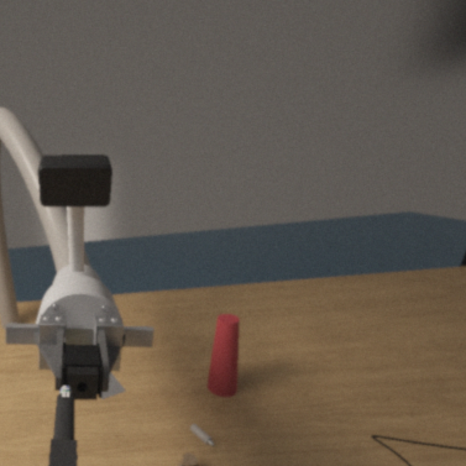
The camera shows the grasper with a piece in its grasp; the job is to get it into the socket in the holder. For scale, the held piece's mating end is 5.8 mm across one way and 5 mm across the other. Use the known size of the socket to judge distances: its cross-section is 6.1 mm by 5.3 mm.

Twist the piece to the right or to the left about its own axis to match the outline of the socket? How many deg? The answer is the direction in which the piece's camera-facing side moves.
Can't tell exactly from this view: probably between 19 deg left and 10 deg right. I'd look again from closer, or from another side.
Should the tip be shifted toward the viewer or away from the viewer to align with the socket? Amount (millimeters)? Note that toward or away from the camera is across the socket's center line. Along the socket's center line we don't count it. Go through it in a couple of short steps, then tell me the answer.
Tip at (66, 390), socket at (82, 387)
Gap along the axis ≈ 3.5 mm
Pushed straight in, it lands at (66, 385)
Its miss has a component of 1.4 px toward the viewer
Scale that way ≈ 1.74 px/mm
Offset = 1.4 / 1.74 = 0.8 mm
Answer: Away, 0.8 mm
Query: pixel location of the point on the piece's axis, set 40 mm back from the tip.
(63, 454)
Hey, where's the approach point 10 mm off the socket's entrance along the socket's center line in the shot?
(83, 399)
